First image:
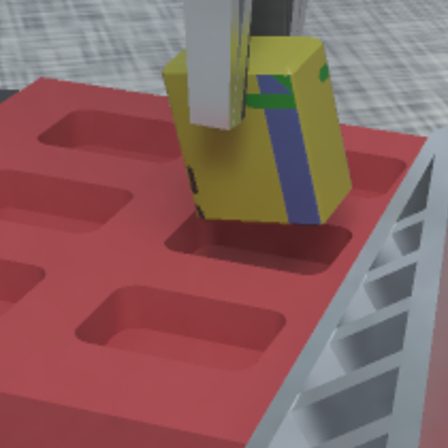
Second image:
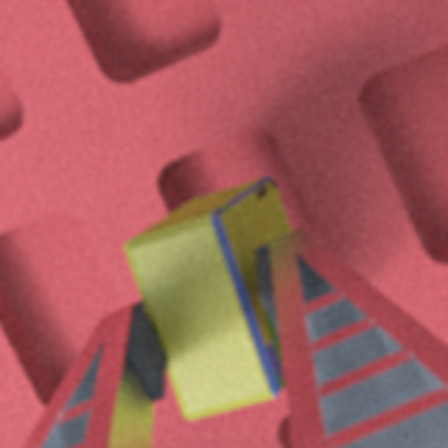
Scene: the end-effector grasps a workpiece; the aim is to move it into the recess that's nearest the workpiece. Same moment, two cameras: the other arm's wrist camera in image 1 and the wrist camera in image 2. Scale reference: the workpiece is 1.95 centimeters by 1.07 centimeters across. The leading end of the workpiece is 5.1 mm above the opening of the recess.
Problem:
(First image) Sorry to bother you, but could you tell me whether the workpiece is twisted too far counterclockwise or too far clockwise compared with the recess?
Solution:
Clockwise

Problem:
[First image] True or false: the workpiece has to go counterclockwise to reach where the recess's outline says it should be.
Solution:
True.

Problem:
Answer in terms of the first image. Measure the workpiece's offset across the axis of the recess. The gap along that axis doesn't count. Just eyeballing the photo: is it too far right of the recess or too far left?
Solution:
It's too far right.

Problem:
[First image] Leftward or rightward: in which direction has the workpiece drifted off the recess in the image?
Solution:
Rightward

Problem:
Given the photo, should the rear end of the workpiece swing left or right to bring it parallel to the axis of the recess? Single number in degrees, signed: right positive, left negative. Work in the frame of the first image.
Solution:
11

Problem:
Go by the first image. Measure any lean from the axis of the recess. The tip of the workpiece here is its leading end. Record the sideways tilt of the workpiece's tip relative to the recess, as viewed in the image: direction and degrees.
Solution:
Right, 11°

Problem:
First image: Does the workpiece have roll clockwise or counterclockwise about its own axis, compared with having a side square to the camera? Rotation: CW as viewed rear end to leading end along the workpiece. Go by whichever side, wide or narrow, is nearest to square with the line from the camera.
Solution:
Clockwise

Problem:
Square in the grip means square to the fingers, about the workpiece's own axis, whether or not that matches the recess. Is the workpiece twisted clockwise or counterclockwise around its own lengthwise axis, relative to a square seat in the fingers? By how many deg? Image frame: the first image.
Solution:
Clockwise, 6°

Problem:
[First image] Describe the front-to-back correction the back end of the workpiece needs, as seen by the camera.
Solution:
Leaning away from the camera

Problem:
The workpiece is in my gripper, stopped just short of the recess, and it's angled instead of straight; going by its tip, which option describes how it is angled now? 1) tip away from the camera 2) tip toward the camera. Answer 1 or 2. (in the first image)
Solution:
1
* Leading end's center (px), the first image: [276, 206]
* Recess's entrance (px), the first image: [259, 238]
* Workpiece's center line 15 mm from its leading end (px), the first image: [254, 110]
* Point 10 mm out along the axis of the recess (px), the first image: [259, 173]
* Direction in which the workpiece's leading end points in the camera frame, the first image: [0.15, 0.89, 0.43]
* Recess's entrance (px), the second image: [250, 237]
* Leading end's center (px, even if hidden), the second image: [259, 268]
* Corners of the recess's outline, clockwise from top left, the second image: [147, 170], [267, 119], [352, 304], [234, 349]
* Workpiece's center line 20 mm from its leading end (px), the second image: [209, 311]
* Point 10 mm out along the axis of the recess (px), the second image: [241, 266]
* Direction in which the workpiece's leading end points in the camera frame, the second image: [0.32, -0.23, 0.92]
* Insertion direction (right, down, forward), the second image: [0.16, -0.34, 0.93]
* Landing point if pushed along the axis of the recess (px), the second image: [263, 253]
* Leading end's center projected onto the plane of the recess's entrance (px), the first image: [276, 239]
